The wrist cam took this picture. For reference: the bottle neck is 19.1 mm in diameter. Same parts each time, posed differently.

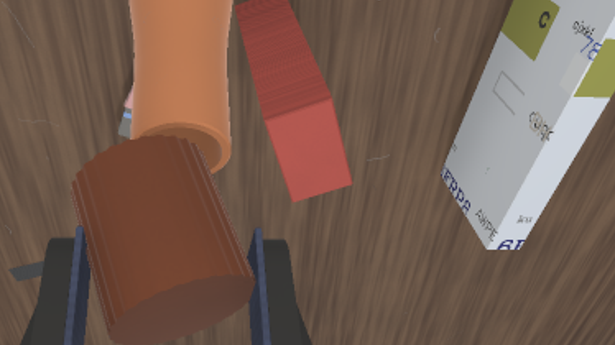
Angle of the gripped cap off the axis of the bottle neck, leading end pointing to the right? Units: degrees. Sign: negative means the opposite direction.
-18
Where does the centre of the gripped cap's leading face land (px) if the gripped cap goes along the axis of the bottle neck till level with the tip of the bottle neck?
(141, 144)
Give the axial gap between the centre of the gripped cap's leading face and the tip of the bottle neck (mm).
7.8

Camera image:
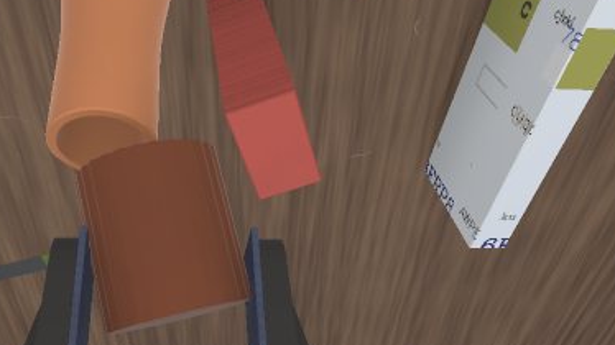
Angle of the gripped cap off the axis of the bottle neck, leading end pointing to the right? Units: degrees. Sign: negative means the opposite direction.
-15
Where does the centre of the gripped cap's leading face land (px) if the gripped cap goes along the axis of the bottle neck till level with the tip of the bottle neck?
(147, 145)
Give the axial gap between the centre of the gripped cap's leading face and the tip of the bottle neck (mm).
4.6

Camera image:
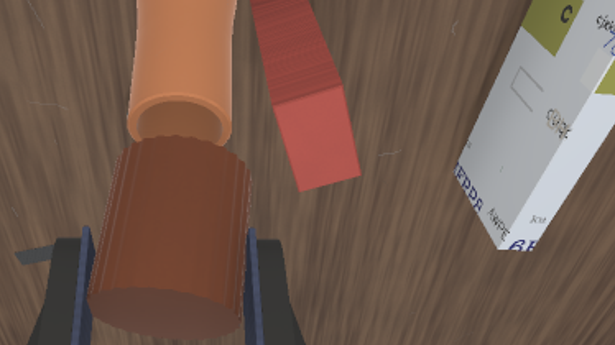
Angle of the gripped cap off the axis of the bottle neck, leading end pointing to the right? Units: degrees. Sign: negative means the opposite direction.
+5
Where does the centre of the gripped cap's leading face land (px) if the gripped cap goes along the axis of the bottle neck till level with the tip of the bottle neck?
(185, 136)
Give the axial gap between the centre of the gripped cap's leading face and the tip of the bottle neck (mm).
8.9

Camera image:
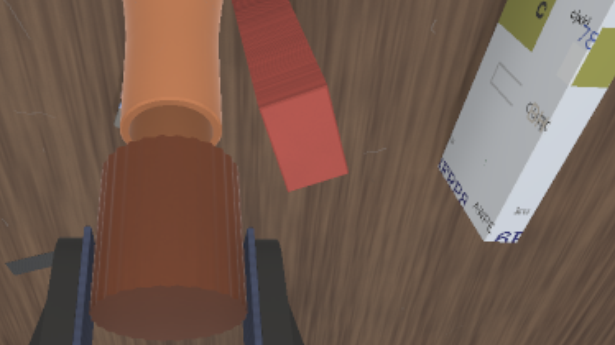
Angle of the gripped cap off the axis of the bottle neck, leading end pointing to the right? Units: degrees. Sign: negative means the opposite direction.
0
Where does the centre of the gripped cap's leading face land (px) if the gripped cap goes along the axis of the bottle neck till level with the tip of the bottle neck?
(171, 133)
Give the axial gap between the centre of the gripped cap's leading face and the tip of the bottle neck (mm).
10.0

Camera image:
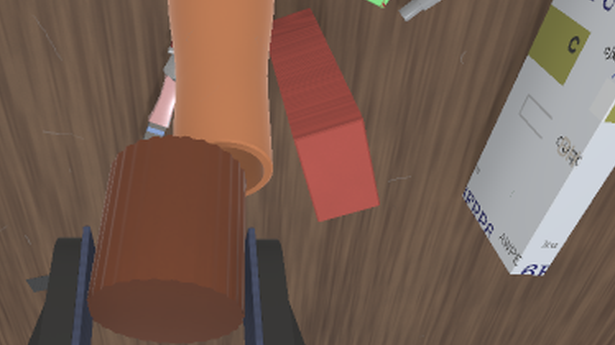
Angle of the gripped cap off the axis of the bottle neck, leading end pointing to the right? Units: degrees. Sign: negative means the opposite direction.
+2
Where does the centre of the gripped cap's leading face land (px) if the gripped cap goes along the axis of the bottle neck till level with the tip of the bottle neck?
(179, 162)
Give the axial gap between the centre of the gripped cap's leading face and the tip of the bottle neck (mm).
3.9

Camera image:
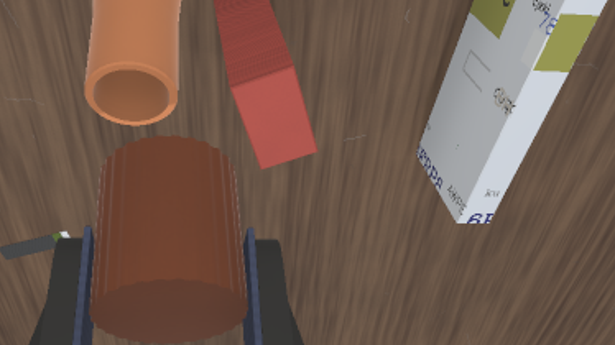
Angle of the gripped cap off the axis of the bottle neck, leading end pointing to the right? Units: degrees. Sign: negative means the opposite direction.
-1
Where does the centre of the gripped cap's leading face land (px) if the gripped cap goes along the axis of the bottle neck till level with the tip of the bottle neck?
(169, 82)
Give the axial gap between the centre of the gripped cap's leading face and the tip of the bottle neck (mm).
23.4

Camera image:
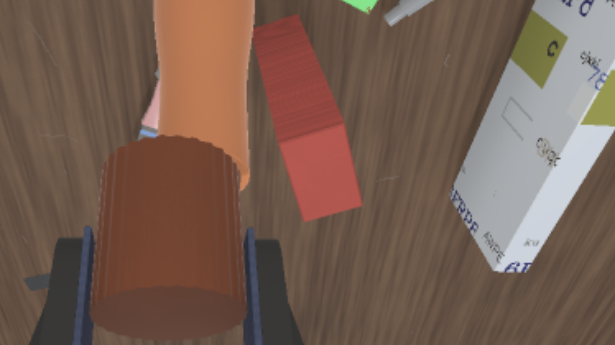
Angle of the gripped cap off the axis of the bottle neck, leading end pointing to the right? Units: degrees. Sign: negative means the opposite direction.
-2
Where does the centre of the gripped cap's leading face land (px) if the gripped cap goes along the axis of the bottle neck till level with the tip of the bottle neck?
(172, 144)
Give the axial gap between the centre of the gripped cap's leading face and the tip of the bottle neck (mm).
7.4
